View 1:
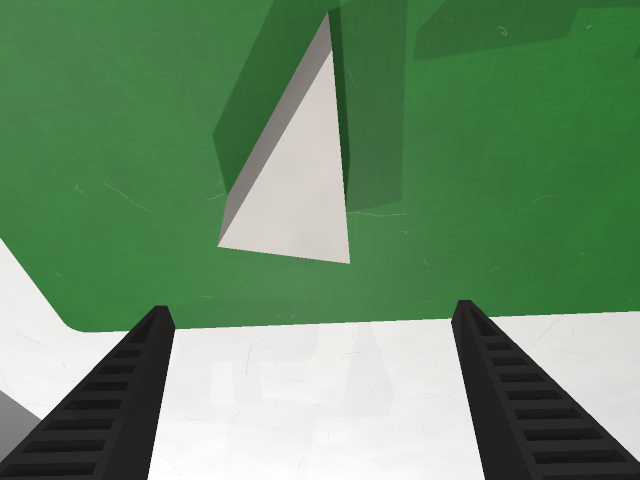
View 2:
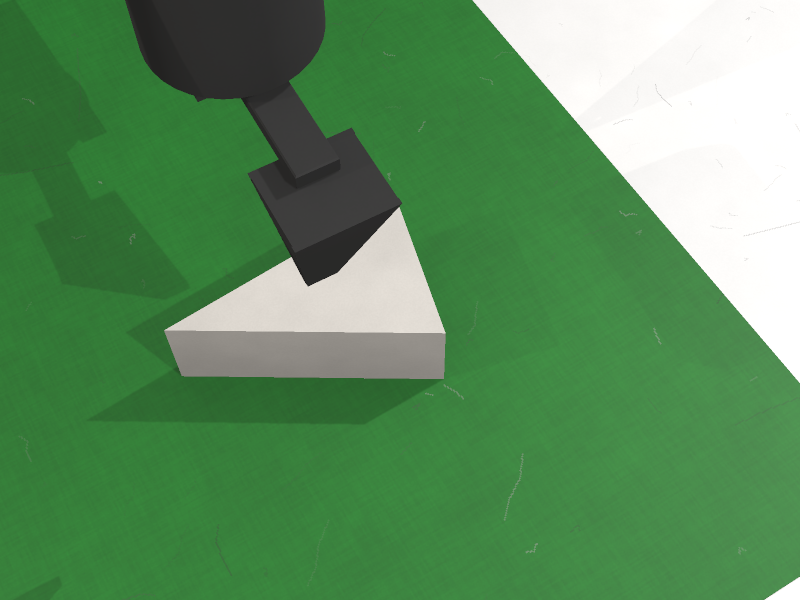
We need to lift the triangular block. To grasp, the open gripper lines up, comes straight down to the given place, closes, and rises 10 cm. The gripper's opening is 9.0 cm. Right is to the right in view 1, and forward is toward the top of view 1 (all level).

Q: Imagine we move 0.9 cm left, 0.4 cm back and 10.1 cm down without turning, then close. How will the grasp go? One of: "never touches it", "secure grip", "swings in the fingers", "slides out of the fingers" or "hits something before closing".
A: secure grip

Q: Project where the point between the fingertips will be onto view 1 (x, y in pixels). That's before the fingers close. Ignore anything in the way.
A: (293, 150)

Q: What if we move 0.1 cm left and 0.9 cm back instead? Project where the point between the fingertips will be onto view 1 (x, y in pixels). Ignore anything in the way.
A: (312, 329)

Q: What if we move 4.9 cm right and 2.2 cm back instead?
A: (451, 348)

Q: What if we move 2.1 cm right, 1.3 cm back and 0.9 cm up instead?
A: (378, 359)

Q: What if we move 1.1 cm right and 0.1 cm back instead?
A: (349, 314)
